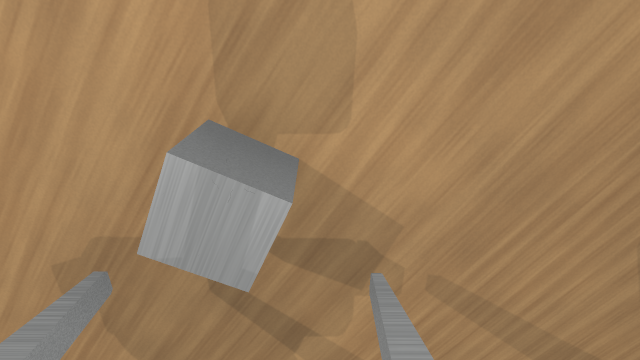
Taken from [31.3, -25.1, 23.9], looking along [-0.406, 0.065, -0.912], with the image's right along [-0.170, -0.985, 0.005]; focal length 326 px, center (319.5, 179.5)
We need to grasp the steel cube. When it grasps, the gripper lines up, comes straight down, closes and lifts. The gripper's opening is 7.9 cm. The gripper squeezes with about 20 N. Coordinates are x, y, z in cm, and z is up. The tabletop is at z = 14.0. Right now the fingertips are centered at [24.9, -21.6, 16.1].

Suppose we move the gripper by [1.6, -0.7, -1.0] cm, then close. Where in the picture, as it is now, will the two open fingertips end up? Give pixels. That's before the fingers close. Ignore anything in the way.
[127, 213] and [381, 215]

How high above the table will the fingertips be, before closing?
1.1 cm

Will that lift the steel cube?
Yes

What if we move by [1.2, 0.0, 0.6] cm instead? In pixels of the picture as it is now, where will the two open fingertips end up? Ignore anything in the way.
[78, 262] and [368, 264]
